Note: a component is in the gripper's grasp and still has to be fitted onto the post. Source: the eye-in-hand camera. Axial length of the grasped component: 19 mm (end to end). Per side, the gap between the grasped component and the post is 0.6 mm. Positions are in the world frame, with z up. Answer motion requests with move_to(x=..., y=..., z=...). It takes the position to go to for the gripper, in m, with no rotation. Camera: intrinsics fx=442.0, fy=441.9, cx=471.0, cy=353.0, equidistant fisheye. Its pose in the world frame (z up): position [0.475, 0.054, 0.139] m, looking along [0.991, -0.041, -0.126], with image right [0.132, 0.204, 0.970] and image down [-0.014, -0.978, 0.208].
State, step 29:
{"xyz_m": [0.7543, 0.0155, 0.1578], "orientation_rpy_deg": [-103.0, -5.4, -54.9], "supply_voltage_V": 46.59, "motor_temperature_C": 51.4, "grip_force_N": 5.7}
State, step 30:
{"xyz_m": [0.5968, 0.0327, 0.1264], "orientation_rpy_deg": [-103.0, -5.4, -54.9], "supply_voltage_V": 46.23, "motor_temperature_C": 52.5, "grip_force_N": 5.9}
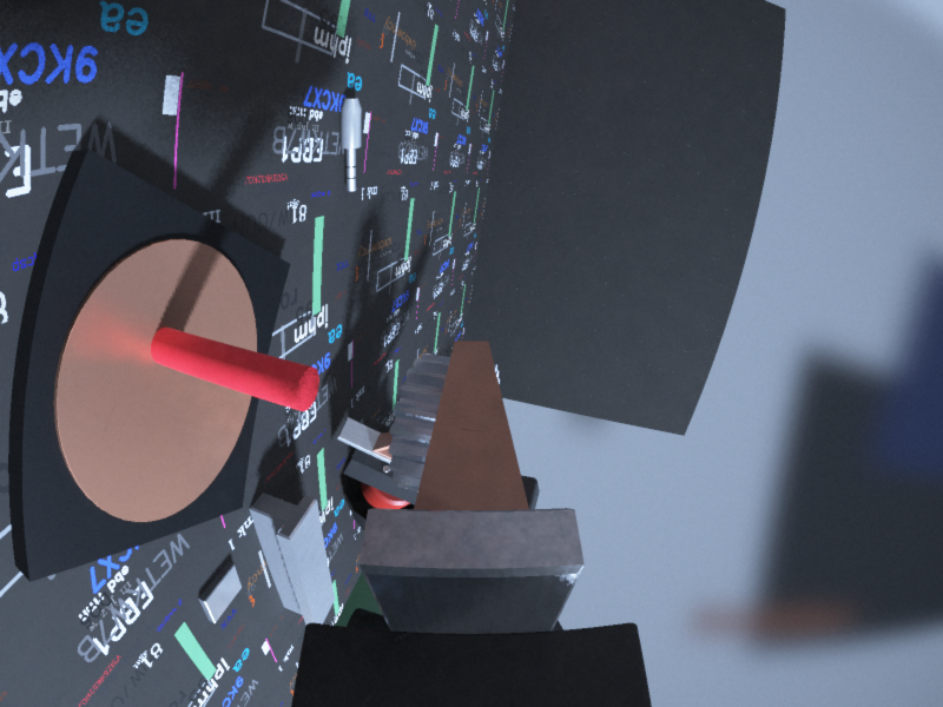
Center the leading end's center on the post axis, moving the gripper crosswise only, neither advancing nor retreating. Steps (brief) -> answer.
Now at [0.5968, 0.0327, 0.1264]
Move by [0.0012, 0.0006, 0.0000]
x: 0.5968 + 0.0012 = 0.5980
y: 0.0327 + 0.0006 = 0.0333
z: 0.1264 + 0.0000 = 0.1264
So: move_to(x=0.5980, y=0.0333, z=0.1264)

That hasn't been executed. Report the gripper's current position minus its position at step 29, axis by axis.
[-0.1575, 0.0172, -0.0314]

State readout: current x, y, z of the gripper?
[0.5968, 0.0327, 0.1264]
